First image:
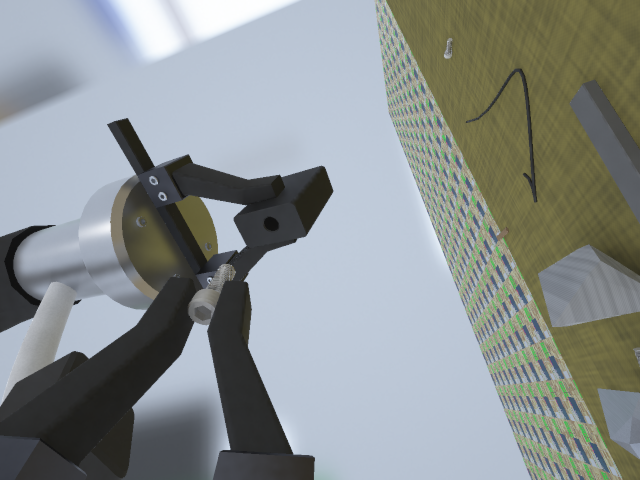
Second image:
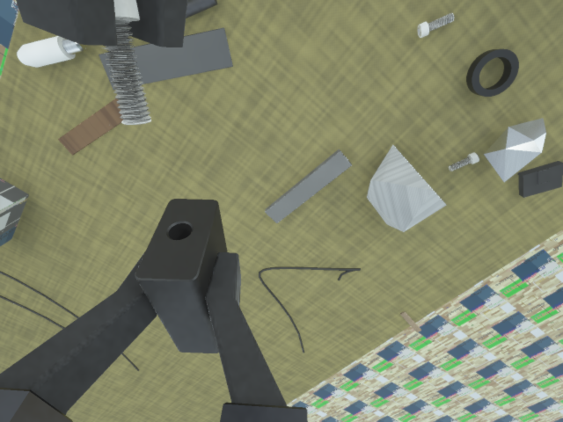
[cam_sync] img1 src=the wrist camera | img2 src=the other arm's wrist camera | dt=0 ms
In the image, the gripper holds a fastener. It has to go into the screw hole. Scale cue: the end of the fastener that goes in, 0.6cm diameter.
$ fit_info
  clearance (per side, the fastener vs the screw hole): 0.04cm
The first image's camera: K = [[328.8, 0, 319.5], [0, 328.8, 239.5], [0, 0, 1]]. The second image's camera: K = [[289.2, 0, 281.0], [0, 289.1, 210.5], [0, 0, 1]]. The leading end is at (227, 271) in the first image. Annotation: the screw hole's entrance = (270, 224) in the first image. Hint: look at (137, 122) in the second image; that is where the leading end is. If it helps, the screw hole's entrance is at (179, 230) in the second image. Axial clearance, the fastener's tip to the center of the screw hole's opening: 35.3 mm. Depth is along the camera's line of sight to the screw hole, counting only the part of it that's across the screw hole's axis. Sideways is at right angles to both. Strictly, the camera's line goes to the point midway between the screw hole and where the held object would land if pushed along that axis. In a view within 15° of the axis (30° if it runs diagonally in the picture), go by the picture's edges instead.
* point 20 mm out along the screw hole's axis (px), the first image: (250, 248)
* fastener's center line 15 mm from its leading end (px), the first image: (213, 295)
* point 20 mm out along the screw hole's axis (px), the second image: (161, 176)
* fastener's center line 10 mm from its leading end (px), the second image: (124, 70)
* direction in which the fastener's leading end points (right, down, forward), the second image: [0.01, 0.88, 0.47]
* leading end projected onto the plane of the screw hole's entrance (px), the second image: (176, 233)
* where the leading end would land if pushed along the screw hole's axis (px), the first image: (267, 224)

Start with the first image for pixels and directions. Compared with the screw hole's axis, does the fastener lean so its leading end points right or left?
left

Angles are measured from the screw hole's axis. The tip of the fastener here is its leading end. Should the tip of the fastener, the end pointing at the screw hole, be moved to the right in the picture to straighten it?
Yes

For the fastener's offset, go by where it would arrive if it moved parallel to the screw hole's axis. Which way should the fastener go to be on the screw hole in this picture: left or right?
right

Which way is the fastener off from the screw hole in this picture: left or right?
left

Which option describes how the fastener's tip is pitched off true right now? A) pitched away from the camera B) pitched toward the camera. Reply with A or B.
A
